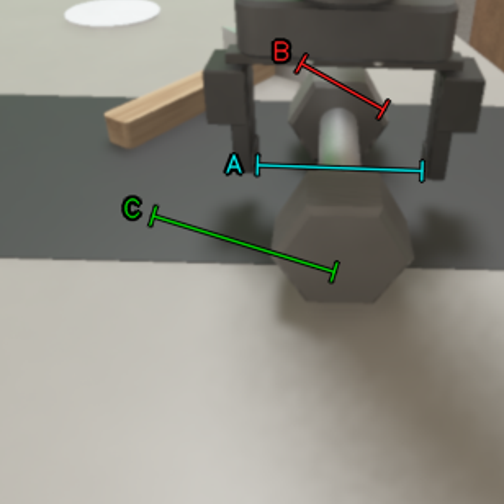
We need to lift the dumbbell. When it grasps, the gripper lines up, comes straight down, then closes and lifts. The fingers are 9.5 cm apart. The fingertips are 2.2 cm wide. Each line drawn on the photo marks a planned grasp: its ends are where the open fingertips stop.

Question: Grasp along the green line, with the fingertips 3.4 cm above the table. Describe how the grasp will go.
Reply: A finger catches its edge, and pushes it aside.
